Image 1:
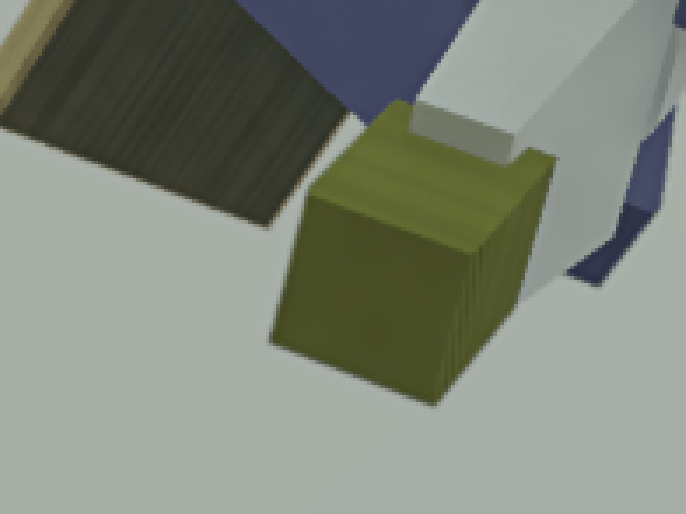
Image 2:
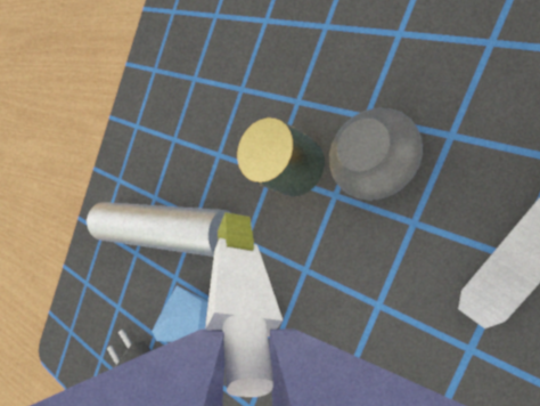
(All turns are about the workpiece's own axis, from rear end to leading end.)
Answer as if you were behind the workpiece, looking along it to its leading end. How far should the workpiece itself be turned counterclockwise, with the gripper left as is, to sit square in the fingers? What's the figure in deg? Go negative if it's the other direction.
19
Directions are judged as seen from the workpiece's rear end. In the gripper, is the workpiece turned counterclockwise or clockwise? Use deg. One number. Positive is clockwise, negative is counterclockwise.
19
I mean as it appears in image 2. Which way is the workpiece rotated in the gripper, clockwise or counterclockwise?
Clockwise
